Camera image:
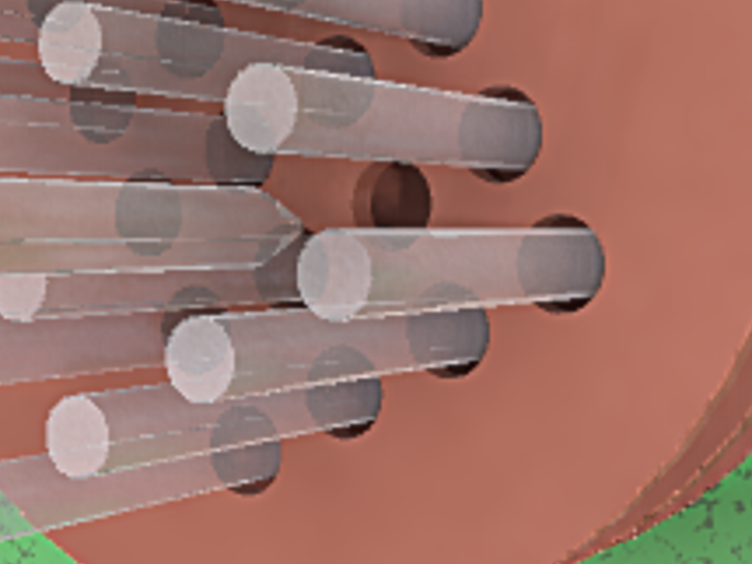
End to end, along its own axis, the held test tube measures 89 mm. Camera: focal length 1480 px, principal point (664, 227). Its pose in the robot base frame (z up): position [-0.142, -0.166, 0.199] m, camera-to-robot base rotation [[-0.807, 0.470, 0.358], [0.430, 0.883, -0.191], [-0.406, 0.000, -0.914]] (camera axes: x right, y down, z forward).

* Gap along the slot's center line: 27 mm

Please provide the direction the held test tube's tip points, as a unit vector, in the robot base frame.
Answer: [0.00, 0.00, -1.00]

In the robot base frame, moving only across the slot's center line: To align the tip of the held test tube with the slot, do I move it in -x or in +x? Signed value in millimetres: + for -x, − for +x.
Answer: -2
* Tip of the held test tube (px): (295, 227)

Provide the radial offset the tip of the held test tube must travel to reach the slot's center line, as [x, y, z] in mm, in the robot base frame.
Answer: [2.4, -5.0, 0.0]

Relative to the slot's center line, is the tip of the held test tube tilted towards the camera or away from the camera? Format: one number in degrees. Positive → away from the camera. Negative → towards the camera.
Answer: 0

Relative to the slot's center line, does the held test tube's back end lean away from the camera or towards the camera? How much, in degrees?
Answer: 0°
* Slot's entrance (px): (391, 204)
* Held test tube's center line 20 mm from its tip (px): (179, 227)

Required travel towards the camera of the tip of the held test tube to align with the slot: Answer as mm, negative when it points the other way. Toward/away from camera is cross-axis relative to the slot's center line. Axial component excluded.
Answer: -5

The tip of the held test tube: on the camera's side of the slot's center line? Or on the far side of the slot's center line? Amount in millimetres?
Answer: 5 mm to the camera's side
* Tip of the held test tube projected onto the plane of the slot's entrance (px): (418, 227)
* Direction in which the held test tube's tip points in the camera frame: [0.41, 0.00, 0.91]
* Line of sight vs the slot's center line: 34°
